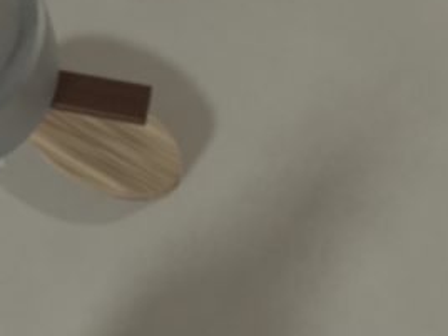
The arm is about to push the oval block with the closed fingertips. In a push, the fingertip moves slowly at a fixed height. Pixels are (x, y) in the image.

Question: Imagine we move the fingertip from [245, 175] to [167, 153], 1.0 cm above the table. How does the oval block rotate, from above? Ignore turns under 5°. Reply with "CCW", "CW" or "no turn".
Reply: no turn
